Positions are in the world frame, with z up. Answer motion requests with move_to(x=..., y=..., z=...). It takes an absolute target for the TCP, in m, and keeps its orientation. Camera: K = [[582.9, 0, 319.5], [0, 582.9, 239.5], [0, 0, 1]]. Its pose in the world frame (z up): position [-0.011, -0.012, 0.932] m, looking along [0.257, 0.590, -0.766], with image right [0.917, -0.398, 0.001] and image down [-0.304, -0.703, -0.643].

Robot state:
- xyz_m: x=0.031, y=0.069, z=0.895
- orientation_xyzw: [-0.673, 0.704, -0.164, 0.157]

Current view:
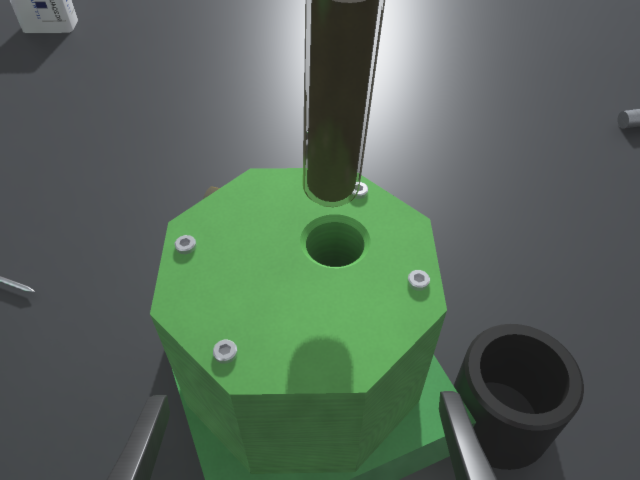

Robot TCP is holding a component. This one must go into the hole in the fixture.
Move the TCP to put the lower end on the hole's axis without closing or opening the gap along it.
move_to(x=0.031, y=0.066, z=0.895)
